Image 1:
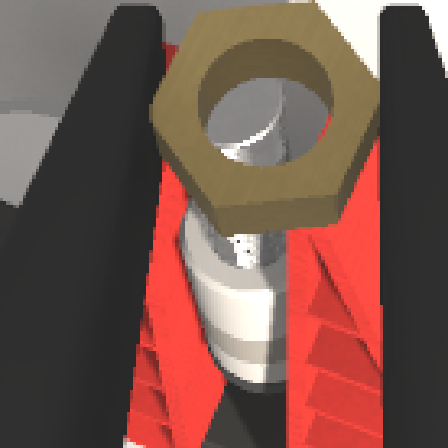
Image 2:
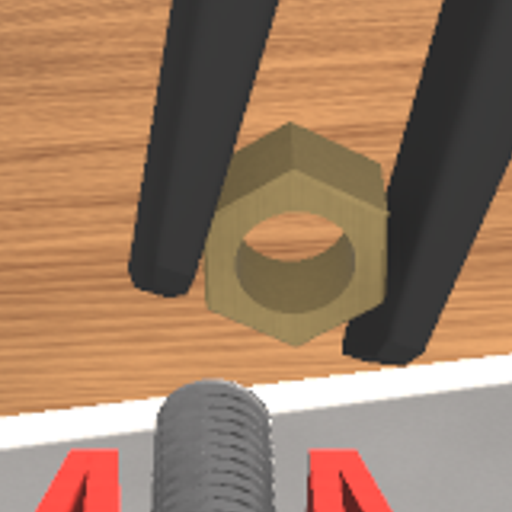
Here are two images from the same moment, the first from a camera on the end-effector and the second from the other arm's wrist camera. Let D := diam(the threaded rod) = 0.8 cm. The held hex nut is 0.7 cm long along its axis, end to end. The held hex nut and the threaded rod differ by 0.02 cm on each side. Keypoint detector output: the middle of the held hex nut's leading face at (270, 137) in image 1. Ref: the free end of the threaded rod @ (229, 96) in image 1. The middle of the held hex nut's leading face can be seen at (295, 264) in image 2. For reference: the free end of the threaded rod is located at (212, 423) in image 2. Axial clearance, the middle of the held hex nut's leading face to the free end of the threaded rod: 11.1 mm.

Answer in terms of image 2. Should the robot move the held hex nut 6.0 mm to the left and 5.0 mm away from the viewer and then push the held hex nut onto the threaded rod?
Yes. It's already straight, so go ahead.
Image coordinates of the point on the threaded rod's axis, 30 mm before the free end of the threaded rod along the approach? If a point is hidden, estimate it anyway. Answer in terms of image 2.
(211, 189)
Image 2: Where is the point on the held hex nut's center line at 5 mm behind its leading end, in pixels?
(292, 225)
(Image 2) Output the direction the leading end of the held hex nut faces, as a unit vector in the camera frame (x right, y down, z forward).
[0.00, 0.66, -0.75]
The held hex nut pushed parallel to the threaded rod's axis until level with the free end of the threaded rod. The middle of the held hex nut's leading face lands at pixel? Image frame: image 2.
(301, 358)
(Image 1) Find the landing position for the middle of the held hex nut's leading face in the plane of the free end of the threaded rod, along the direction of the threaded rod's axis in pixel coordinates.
(276, 190)
